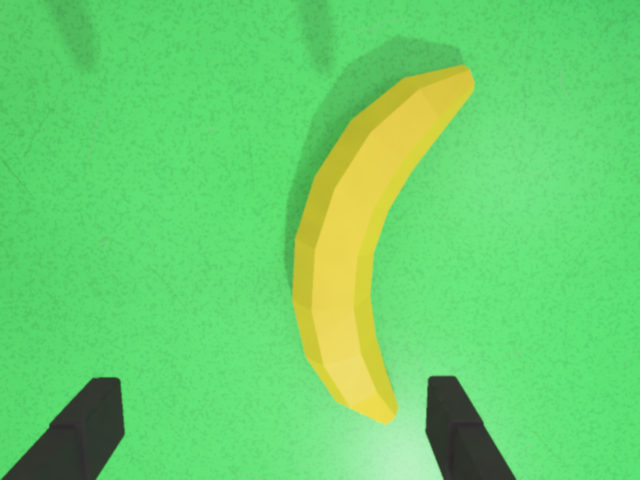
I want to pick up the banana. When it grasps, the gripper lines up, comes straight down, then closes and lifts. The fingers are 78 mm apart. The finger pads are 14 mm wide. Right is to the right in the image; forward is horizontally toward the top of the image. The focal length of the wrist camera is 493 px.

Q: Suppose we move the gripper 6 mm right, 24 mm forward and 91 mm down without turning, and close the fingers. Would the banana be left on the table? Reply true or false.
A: false
